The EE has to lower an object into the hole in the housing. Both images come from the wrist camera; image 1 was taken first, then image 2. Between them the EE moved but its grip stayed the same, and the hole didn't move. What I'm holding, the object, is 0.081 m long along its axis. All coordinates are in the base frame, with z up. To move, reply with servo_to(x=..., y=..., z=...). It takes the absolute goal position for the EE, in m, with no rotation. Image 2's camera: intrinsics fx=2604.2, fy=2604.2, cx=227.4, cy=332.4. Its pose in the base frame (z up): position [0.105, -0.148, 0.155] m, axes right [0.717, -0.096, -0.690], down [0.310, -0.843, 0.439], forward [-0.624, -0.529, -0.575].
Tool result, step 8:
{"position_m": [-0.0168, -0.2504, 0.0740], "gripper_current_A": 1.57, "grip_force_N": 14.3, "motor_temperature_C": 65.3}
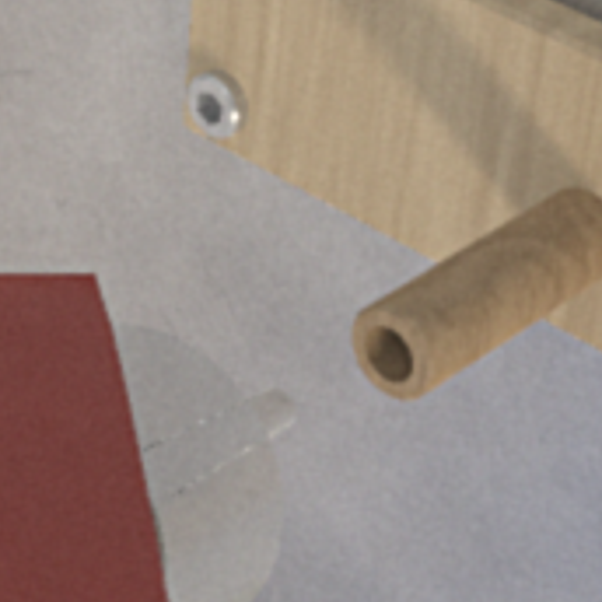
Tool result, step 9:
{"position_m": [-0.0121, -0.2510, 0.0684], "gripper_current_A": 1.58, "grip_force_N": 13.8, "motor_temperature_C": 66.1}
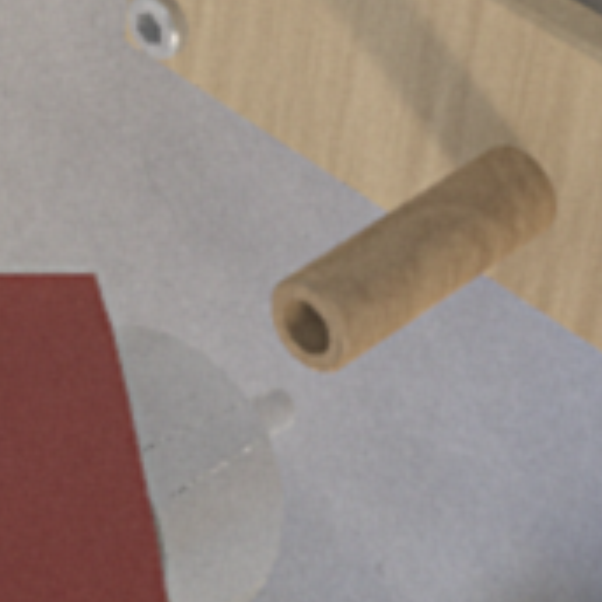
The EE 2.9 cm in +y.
servo_to(x=-0.0121, y=-0.2220, z=0.0684)
